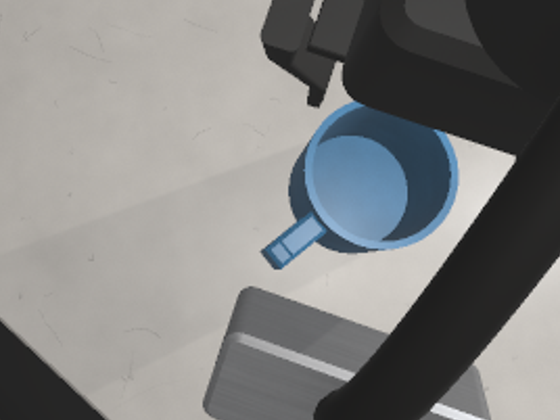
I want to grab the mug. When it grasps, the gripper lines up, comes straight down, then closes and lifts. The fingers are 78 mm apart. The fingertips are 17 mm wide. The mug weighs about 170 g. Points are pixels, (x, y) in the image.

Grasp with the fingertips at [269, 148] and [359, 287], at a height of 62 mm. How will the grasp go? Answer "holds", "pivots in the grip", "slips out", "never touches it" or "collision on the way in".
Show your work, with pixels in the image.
Way in: clear.
The fingers overlap it by 18 mm from their tips.
Width at the pads: 25 mm
Once gripped, the pads press on it head-on.
Weight: about 170 g
Center of mass: [352, 191], 26 mm horizontally from the middle of where it's gripped
The pads can hold that.
Answer: holds
